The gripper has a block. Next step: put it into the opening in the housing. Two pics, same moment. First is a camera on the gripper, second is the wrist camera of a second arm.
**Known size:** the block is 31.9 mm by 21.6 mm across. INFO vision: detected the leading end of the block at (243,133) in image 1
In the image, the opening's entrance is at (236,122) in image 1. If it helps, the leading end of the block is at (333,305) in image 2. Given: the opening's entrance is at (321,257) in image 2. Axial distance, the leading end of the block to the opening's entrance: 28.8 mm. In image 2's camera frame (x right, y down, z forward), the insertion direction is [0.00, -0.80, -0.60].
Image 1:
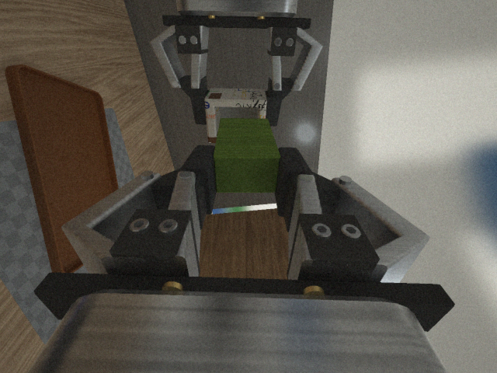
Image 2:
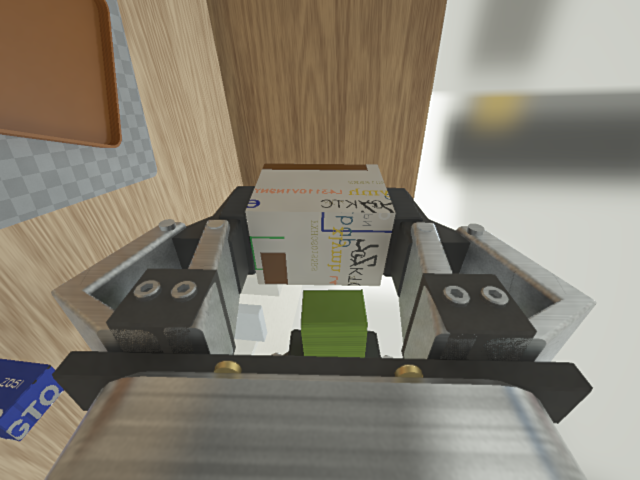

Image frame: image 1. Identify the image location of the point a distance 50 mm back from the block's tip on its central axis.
(246,171)
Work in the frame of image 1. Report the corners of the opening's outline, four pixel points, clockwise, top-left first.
(214,107), (259,108), (257,137), (216,136)
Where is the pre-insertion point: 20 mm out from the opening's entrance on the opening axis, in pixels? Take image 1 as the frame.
(235,132)
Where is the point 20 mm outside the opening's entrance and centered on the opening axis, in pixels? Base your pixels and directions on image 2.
(320,287)
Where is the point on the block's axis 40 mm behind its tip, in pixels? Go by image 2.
(333,349)
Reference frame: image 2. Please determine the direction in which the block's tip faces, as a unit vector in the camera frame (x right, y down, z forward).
[-0.05, -0.81, -0.59]
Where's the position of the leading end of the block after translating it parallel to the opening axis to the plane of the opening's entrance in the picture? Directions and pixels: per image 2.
(335,263)
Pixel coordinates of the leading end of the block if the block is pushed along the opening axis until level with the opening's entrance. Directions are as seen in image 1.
(244,118)
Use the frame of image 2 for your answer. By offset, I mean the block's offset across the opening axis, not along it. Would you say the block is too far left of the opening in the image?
No
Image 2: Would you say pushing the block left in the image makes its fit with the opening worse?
No
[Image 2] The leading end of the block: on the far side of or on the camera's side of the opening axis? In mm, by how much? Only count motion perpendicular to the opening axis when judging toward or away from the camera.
camera's side, 3.5 mm
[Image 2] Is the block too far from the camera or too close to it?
Too close to the camera, by 3.5 mm.
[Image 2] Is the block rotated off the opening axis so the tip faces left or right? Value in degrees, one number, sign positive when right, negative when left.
-2.9
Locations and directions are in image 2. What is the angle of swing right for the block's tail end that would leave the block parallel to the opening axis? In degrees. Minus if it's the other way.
-2.9
